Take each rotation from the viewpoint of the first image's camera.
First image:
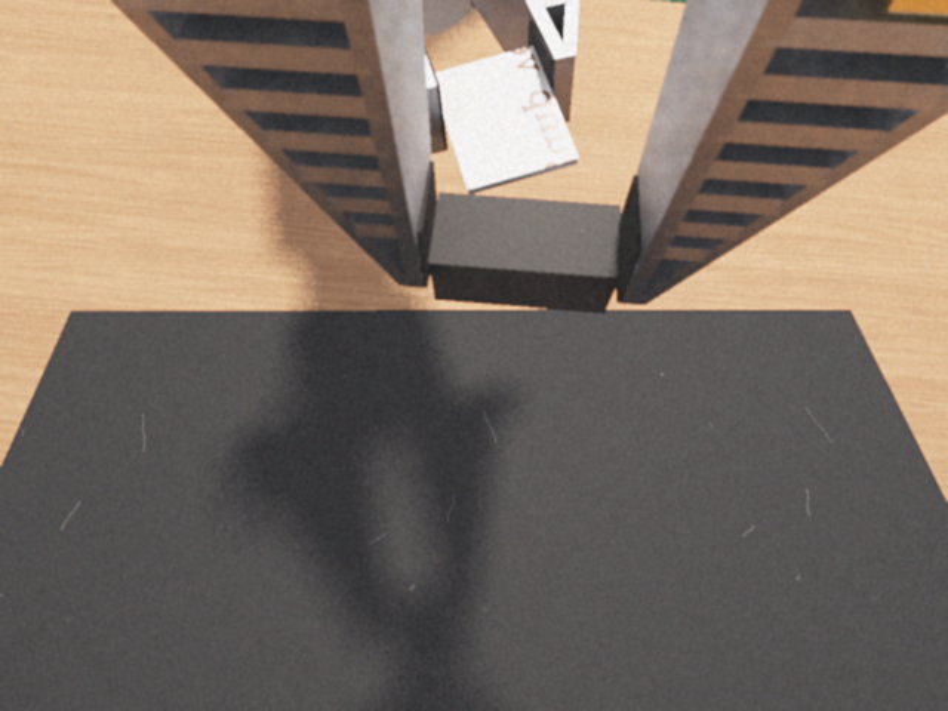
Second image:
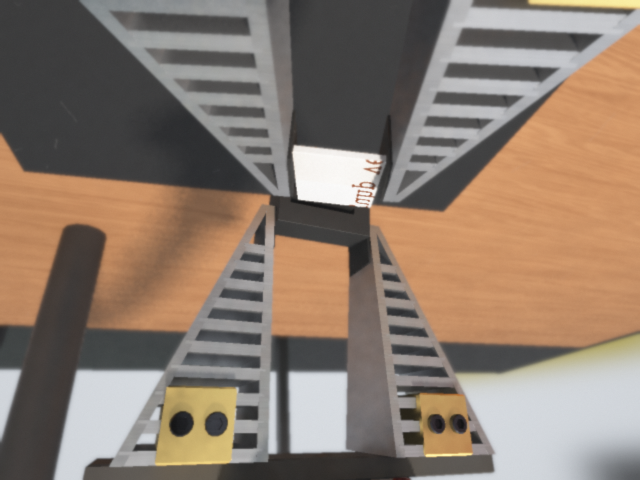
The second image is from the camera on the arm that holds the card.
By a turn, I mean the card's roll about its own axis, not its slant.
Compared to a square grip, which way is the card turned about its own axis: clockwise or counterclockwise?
counterclockwise
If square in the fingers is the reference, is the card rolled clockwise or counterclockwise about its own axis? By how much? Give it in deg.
4° counterclockwise
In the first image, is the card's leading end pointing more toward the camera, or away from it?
toward
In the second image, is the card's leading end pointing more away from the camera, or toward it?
away
